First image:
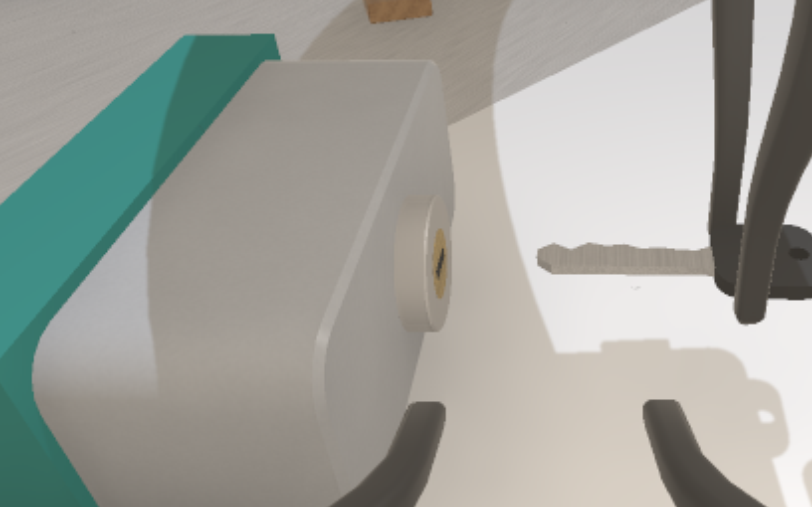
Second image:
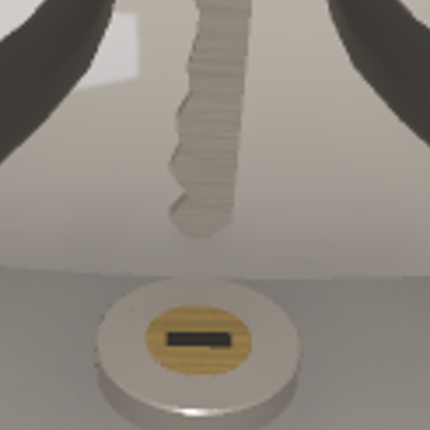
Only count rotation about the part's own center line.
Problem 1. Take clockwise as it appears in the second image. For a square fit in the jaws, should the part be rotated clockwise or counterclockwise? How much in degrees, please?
0°
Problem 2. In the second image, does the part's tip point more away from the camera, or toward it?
Away
